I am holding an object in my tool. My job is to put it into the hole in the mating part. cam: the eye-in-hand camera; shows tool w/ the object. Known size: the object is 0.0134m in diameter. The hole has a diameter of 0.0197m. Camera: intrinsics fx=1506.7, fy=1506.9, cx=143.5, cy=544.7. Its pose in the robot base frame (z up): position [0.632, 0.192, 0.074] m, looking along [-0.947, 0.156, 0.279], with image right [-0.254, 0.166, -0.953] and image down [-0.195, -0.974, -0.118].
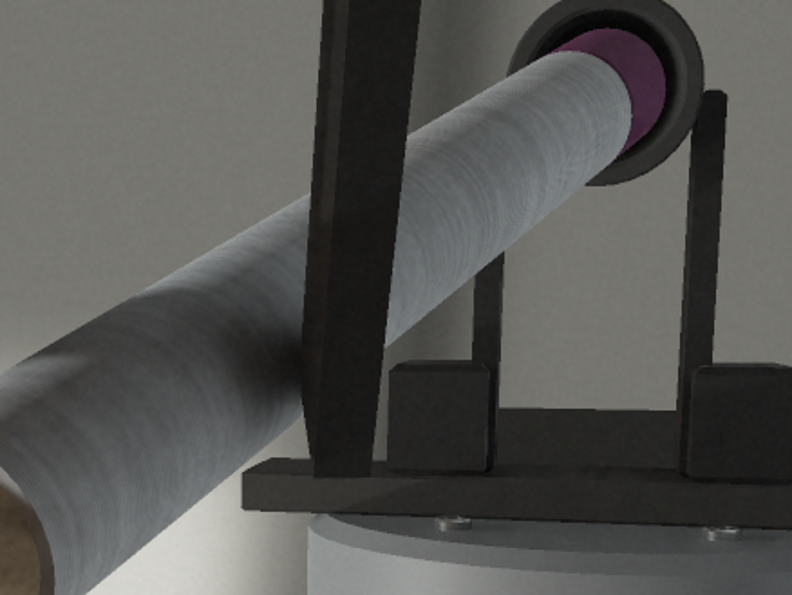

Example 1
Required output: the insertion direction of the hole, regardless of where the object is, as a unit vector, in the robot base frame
[-0.88, 0.47, 0.04]
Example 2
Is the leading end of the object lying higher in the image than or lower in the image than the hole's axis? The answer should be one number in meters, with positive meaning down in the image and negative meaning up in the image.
-0.0002
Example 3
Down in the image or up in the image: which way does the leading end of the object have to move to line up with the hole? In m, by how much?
Down, 0.0002 m
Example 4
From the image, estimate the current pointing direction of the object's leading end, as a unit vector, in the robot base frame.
[-0.74, 0.62, -0.24]
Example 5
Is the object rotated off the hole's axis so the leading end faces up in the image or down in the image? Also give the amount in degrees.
Up, 11.1 degrees
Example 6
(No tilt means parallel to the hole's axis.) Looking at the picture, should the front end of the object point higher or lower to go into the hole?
lower
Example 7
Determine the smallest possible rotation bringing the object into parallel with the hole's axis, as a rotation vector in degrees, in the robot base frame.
[8, 14, 12]
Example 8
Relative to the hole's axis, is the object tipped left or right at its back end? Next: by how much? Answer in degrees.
Left, 16.8 degrees
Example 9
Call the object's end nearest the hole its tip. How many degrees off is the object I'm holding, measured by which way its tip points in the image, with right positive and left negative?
16.8°
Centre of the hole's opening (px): (602, 88)
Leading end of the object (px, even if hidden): (607, 88)
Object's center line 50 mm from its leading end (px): (438, 206)
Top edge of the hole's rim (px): (609, 9)
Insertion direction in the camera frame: [0.26, -0.29, 0.92]
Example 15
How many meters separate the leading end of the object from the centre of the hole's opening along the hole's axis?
Unclear when looking along the axis: roughly 0.0280 to 0.0510 m. A side view would settle it.
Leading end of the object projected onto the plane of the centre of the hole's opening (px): (602, 86)
